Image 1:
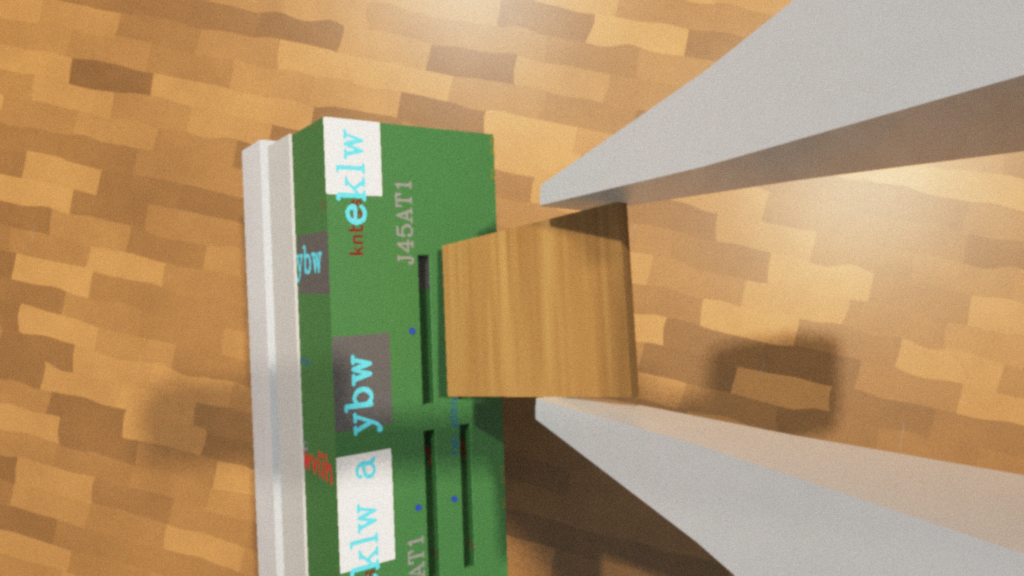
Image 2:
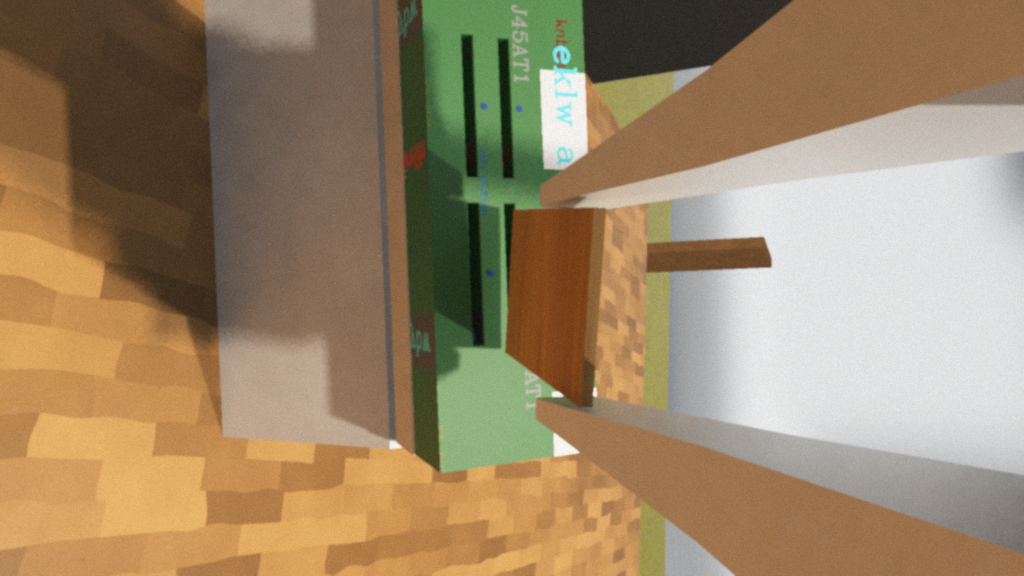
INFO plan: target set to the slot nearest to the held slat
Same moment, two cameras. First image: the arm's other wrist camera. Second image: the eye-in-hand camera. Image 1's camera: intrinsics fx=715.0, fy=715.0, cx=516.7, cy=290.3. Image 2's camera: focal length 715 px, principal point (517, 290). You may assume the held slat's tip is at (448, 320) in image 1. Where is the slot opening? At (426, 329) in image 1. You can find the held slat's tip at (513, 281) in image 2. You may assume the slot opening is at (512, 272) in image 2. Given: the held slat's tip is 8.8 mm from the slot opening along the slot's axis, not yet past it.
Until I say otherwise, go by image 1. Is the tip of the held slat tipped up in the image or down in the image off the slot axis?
down
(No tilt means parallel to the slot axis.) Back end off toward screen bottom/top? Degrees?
Toward screen top, 7°
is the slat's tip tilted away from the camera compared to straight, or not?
no
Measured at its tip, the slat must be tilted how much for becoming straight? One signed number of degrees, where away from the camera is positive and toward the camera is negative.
+8°
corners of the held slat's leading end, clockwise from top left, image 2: (513, 209), (523, 210), (514, 352), (504, 352)
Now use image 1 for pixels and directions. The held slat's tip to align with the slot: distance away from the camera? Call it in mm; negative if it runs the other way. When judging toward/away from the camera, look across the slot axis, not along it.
-3
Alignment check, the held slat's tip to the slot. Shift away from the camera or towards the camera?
towards
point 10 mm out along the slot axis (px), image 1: (441, 331)
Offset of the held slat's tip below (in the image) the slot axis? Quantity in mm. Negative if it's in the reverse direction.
-3
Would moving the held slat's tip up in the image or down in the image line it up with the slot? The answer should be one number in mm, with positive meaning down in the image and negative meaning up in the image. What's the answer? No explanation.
3
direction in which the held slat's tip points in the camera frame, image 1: [-0.68, 0.11, 0.72]
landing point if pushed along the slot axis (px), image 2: (503, 282)
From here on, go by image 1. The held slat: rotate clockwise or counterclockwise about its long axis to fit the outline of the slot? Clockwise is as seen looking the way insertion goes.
counterclockwise
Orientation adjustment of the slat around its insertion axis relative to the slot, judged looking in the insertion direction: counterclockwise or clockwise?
counterclockwise
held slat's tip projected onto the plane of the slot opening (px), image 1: (435, 319)
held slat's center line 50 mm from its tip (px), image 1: (568, 305)
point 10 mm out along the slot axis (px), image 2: (524, 272)
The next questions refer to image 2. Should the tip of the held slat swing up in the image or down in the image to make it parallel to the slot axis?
down
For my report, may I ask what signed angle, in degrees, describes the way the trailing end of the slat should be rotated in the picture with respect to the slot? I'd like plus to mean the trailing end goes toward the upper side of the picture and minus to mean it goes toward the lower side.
+6°
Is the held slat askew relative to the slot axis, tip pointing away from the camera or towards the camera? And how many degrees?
away, 9°
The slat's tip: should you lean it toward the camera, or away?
toward
